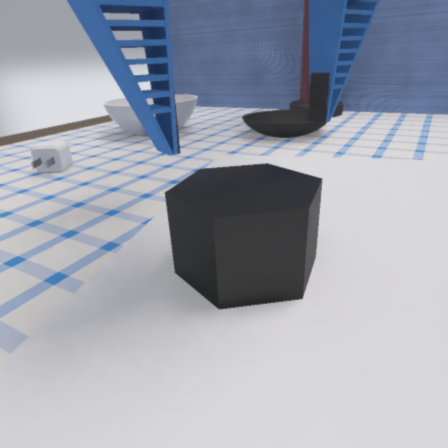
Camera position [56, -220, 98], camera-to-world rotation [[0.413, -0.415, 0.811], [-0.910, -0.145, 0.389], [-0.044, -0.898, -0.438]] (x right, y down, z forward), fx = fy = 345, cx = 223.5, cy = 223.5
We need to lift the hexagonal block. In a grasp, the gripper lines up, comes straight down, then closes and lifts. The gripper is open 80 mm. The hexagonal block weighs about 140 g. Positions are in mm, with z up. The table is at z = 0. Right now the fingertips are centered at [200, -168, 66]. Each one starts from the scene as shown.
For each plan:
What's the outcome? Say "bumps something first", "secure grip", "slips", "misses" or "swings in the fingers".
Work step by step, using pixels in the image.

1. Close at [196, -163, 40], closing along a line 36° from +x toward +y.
Open fingertips: [226, 168] and [270, 230]
Their height above the table: 40 mm
Way in: clear.
The fingers overlap it by 4 mm from their tips.
Width at the pads: 64 mm
Once gripped, the pads press on it head-on.
Weight: about 140 g
Center of mass: [246, 227], 2 mm horizontally from the middle of where it's gripped
The pads can hold that.
Answer: secure grip

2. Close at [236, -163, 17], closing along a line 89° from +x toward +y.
Open fingertips: [208, 197] and [338, 215]
Their height above the table: 17 mm
Way in: clear.
The fingers overlap it by 26 mm from their tips.
They meet a corner or a slope.
That's too steep for friction to hold.
Answer: slips

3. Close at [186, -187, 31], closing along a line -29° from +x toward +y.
Open fingertips: [210, 258] and [345, 202]
Their height above the table: 31 mm
Way in: clear.
The fingers overlap it by 13 mm from their tips.
They meet a corner or a slope.
That's too steep for friction to hold.
Answer: slips
